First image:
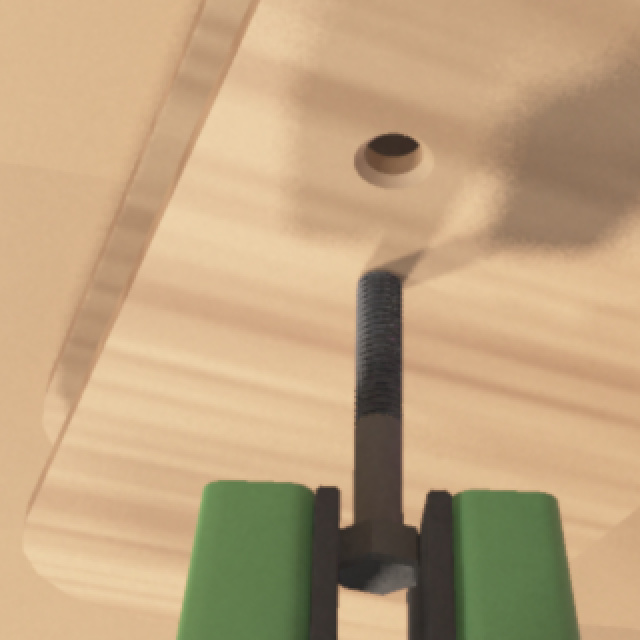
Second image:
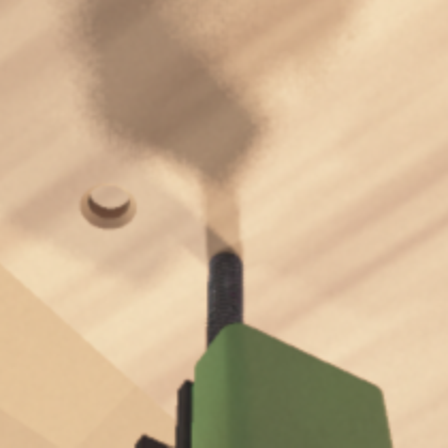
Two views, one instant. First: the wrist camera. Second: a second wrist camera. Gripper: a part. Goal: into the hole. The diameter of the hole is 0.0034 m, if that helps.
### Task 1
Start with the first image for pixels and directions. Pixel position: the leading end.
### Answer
(379, 284)
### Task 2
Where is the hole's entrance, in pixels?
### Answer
(393, 162)
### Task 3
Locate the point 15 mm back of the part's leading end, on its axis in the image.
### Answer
(378, 489)
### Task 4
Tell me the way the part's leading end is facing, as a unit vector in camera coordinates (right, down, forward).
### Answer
[-0.01, -0.85, 0.52]
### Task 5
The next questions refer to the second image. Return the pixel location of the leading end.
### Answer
(225, 265)
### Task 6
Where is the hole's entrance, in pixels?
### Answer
(108, 206)
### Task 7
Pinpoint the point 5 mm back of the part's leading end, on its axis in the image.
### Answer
(225, 308)
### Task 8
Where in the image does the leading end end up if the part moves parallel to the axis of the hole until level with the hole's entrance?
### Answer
(225, 263)
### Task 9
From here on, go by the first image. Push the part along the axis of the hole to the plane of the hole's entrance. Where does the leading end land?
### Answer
(379, 282)
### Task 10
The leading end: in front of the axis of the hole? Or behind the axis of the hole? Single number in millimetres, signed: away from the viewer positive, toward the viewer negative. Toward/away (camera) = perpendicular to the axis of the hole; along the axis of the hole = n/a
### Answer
11.0
